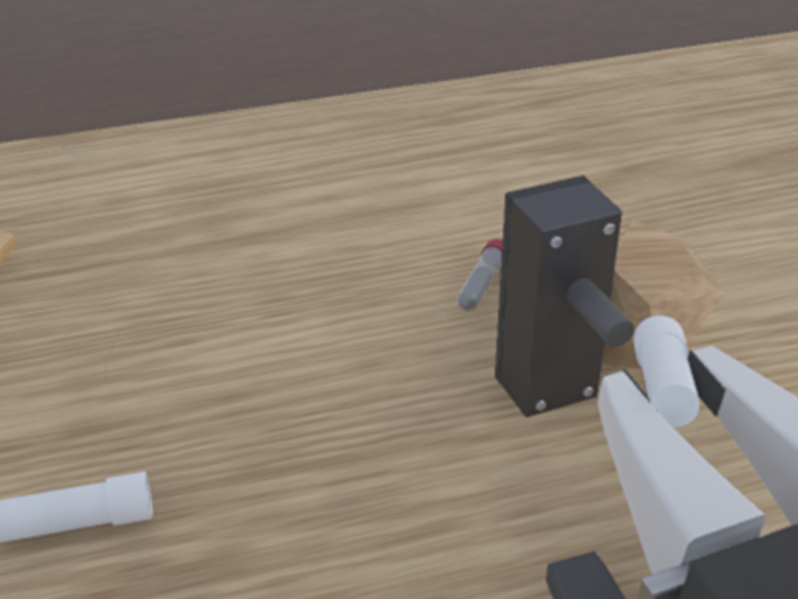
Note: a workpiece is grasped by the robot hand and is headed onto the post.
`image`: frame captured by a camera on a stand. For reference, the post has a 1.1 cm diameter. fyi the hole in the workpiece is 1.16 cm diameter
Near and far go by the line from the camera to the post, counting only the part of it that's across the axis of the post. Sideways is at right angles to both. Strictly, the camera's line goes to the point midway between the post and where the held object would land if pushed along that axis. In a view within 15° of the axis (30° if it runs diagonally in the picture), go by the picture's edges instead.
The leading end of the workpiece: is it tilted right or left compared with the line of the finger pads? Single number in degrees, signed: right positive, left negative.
29
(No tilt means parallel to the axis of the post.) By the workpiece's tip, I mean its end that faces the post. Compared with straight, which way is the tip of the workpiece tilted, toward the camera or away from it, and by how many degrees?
Away from the camera, 31°
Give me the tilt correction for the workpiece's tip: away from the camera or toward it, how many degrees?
Toward the camera, 31°
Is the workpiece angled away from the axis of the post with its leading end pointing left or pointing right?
right
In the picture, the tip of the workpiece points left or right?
right
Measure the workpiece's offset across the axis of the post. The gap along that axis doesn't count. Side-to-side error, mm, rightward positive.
8.4 mm
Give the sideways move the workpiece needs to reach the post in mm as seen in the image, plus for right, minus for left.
-8.4 mm
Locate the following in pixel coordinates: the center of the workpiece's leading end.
(658, 338)
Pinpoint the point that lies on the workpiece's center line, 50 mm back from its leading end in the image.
(673, 402)
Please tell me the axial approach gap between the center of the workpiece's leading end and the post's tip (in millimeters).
6.9 mm
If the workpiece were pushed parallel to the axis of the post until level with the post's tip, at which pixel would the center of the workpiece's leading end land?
(647, 326)
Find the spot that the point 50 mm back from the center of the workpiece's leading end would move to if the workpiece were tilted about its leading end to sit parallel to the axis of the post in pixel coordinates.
(749, 430)
